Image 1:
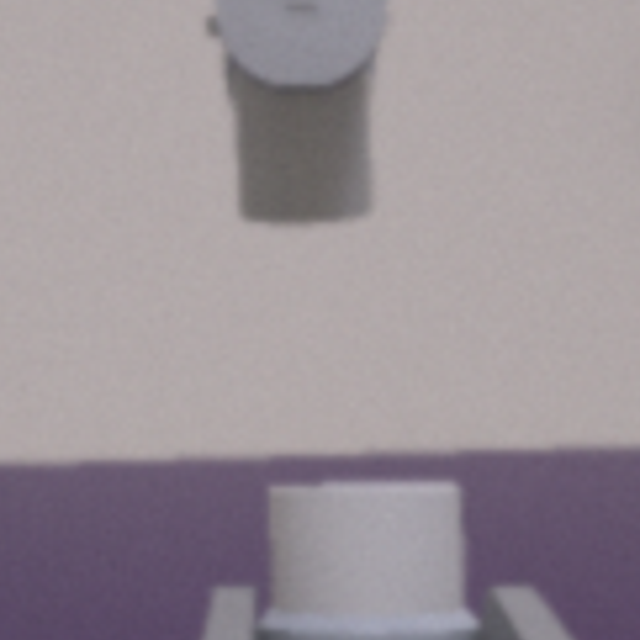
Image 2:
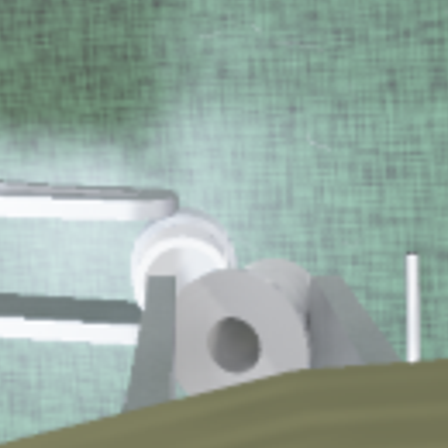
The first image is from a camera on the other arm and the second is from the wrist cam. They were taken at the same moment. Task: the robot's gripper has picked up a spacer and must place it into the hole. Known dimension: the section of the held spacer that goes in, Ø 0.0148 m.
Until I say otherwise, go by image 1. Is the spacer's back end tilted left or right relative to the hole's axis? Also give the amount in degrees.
left, 1.0°
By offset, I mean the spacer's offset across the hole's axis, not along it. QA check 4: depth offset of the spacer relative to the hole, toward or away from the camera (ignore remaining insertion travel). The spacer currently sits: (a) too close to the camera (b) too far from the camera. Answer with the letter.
b
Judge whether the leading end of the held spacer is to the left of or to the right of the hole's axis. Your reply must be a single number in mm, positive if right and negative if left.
-5.5
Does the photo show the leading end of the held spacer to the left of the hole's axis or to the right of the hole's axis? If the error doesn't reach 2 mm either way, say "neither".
left
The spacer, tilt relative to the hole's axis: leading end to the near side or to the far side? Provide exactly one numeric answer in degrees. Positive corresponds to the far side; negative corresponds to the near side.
20.7
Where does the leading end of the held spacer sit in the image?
(306, 212)
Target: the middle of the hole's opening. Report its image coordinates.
(364, 486)
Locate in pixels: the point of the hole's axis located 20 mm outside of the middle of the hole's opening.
(359, 284)
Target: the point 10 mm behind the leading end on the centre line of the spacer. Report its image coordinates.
(302, 122)
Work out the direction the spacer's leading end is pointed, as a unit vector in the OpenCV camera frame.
[0.05, 0.98, 0.20]
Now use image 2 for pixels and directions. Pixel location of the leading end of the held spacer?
(277, 306)
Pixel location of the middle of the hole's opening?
(183, 285)
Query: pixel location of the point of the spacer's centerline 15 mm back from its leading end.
(249, 331)
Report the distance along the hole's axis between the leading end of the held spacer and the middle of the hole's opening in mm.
30.3 mm
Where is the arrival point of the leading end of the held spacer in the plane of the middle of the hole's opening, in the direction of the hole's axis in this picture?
(261, 259)
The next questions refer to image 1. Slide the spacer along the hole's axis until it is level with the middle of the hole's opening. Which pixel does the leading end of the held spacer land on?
(310, 488)
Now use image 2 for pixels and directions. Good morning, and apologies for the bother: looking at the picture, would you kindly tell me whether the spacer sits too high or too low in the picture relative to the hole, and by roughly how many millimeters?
Too high, by 5.3 mm
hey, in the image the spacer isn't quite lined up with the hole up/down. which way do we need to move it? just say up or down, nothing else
down
